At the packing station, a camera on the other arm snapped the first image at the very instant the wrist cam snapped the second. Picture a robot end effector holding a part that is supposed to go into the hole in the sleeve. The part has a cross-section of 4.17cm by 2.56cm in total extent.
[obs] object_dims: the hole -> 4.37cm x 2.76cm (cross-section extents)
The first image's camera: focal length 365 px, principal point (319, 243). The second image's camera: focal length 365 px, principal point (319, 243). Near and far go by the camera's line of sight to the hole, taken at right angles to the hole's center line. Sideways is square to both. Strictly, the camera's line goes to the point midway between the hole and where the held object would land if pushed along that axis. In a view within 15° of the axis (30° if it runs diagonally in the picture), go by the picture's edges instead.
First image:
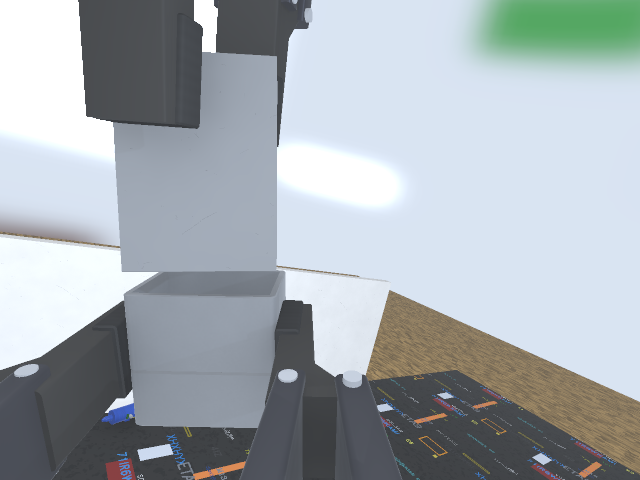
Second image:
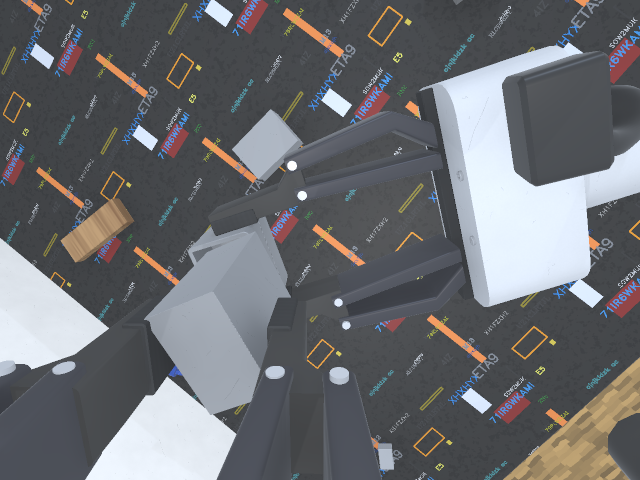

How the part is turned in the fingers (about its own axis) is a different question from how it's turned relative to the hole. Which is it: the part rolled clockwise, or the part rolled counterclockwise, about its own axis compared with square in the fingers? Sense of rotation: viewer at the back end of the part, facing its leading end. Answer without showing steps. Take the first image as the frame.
Counterclockwise
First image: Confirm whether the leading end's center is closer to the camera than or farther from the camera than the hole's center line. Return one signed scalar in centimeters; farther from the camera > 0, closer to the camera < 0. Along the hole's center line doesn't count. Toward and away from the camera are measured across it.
-1.28
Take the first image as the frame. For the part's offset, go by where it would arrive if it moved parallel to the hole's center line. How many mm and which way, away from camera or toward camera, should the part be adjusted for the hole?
12.8 mm away from the camera.
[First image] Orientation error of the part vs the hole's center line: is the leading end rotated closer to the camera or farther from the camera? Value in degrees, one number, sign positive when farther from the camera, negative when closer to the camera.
-2.9
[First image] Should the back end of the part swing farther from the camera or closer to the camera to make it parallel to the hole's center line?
Closer
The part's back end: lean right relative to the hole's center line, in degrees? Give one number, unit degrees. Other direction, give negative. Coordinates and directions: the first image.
1.1
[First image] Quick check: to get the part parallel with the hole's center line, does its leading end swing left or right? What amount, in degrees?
1.1 degrees right
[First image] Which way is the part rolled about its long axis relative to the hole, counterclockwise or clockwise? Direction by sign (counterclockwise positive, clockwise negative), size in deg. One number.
6.9
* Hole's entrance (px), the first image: (213, 280)
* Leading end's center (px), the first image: (209, 262)
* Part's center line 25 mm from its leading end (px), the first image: (207, 181)
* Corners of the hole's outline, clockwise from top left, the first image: (131, 292), (167, 269), (280, 271), (269, 295)
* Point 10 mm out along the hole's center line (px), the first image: (212, 253)
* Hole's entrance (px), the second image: (235, 283)
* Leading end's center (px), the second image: (252, 279)
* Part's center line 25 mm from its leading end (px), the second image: (238, 306)
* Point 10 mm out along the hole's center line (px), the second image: (230, 292)
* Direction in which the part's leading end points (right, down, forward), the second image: [0.06, -0.35, 0.94]
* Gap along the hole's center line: 0.98 cm
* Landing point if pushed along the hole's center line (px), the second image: (256, 271)
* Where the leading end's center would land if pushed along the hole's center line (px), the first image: (210, 292)
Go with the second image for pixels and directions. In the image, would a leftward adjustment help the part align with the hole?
Yes
